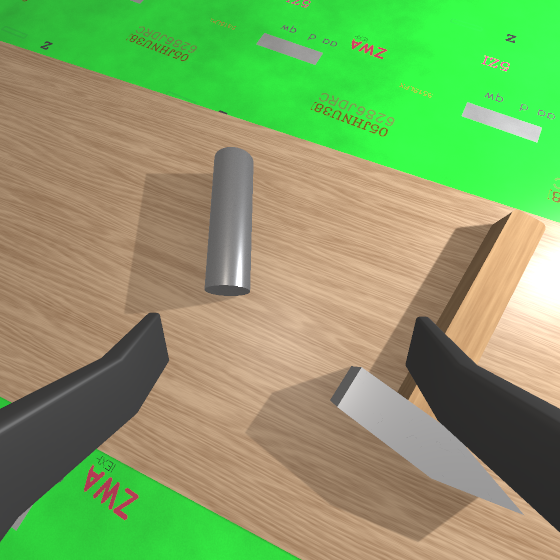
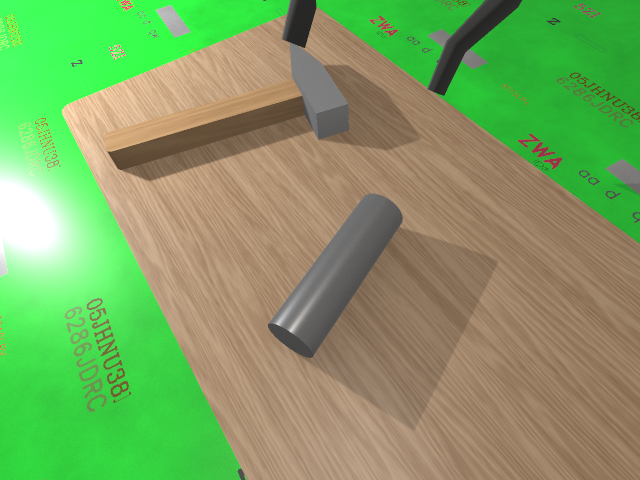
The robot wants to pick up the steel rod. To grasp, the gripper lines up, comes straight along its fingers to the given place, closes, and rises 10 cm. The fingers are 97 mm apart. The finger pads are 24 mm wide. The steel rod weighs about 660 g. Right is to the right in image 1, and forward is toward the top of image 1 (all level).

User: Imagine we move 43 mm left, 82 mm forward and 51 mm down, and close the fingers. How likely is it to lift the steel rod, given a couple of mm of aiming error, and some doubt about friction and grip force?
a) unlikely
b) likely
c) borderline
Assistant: a

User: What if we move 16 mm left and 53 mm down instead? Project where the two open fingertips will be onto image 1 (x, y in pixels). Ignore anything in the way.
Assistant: (176, 345) and (342, 348)

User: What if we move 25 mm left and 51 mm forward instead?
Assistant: (124, 224) and (339, 225)

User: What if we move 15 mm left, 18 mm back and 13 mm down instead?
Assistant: (138, 382) and (367, 387)

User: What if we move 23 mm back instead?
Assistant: (156, 401) and (417, 407)

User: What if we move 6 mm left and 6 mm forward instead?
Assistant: (152, 322) and (393, 326)

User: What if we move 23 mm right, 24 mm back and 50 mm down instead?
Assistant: (239, 389) and (418, 393)

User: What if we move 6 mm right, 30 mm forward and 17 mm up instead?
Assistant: (172, 251) and (438, 253)

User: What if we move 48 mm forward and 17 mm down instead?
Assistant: (190, 245) and (382, 247)
